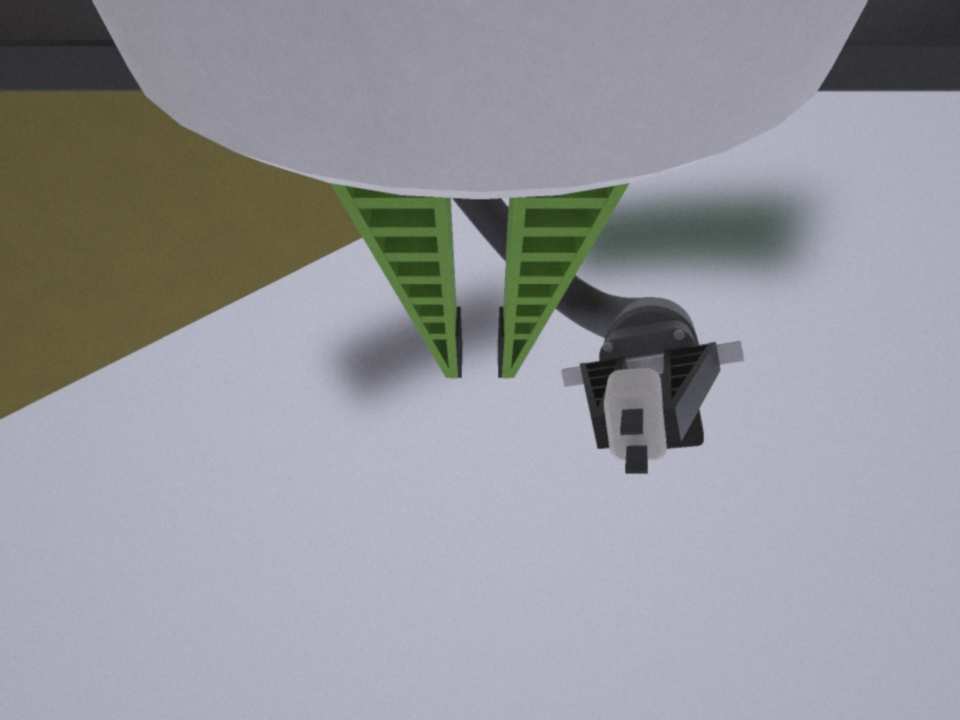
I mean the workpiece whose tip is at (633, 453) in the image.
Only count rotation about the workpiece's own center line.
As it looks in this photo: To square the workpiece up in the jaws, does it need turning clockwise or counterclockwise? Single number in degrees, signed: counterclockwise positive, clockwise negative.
+5
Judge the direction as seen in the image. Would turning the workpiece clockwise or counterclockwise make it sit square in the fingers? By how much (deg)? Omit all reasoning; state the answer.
counterclockwise, 5°
